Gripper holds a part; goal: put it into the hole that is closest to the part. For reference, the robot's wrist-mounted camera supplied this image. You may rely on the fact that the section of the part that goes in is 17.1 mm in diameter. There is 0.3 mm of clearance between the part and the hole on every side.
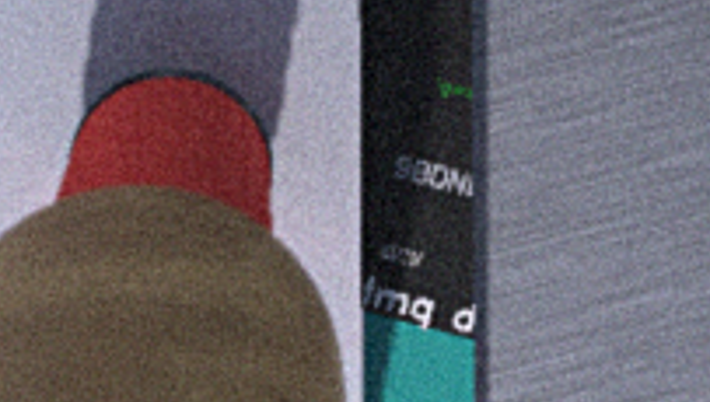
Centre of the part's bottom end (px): (169, 177)
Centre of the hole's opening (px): (170, 170)
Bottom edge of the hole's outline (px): (171, 271)
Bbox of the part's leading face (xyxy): [69, 78, 269, 276]
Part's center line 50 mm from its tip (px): (142, 355)
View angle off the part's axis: 13 deg
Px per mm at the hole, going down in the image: 11.5
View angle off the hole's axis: 13 deg
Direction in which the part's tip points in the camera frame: [-0.03, -0.06, 1.00]
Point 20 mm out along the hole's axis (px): (163, 228)
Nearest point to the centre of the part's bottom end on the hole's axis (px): (169, 177)
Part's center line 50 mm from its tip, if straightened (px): (146, 356)
